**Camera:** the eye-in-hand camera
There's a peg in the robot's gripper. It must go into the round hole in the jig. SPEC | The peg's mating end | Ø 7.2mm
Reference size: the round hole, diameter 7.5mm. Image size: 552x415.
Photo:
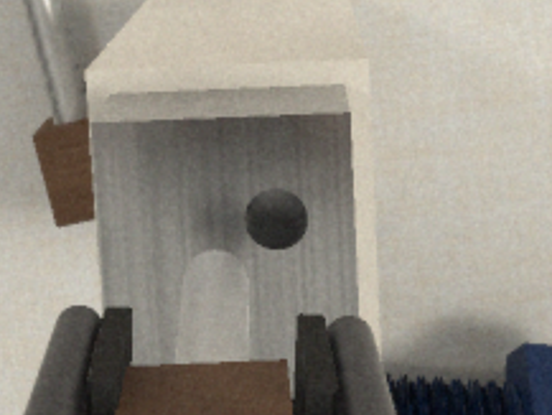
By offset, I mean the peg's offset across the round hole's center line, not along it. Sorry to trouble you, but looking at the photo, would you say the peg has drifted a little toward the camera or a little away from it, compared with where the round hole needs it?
away
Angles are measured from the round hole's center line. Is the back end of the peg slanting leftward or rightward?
It slants rightward.
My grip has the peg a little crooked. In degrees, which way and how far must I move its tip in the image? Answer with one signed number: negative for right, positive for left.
-3°
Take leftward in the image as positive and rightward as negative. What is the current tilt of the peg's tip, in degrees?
3°
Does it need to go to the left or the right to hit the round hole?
right
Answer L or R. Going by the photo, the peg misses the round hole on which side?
L
